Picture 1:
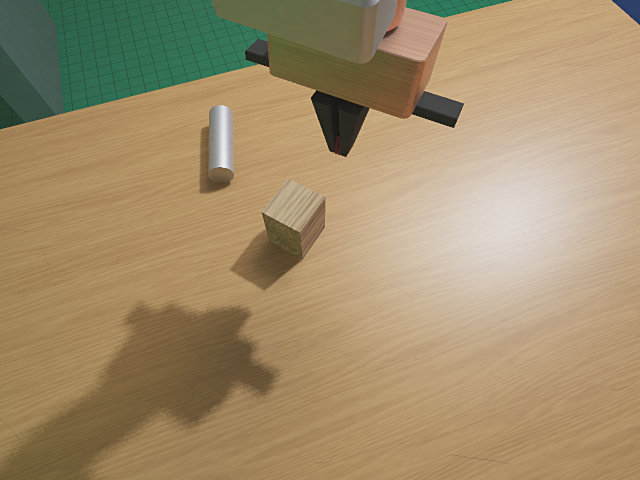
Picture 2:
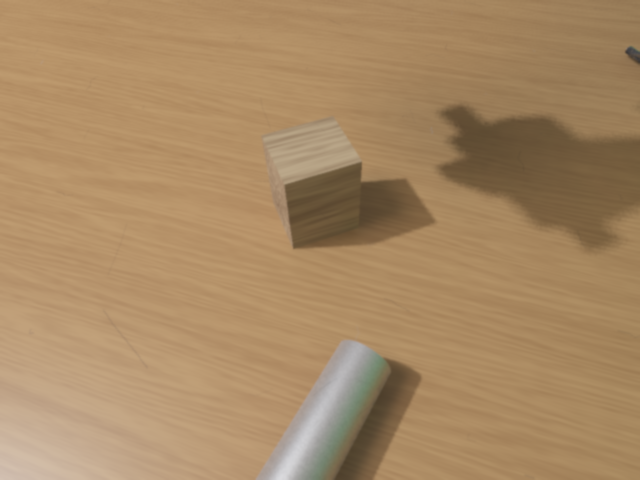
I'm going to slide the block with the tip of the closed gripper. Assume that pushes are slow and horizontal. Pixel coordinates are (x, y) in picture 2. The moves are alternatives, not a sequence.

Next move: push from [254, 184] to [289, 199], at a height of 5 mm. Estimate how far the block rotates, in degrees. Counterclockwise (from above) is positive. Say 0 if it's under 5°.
7

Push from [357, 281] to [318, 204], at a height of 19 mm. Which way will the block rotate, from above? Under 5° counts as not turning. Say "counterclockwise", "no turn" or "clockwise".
no turn

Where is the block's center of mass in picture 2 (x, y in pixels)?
[312, 184]
